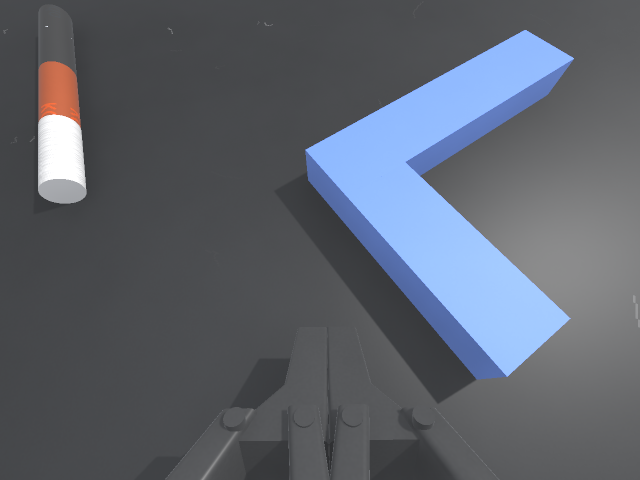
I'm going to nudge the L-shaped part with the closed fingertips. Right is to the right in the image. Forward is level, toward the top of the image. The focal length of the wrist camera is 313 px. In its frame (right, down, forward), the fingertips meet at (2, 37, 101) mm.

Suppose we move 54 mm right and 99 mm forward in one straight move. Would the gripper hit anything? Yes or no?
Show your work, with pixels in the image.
Path of the gripper's tip: (327, 353) to (443, 125)
Height above the table: 11 mm to 11 mm
After 30 mm, a finger hits the L-shaped part at (394, 249).
Answer: Yes

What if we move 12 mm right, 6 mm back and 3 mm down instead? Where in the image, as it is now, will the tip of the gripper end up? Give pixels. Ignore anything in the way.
(363, 372)

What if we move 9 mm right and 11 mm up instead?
(357, 348)

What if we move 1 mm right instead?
(330, 353)

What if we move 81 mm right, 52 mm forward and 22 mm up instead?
(574, 175)

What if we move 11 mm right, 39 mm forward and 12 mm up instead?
(357, 228)

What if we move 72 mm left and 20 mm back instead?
(86, 426)
